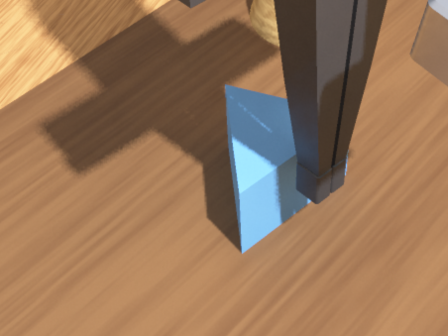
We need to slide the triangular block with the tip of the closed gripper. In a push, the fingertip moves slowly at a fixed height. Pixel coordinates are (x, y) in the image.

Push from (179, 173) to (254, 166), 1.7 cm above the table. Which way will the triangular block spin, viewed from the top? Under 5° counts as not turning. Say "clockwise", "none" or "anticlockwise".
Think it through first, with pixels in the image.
In the image, it goes mostly right.
The center of mass is at (272, 159). Projected to the push's height, it's at (272, 164).
The push's line passes through the center of mass.
Pushing right, through the center of mass, slides it with almost no turn.
Answer: none
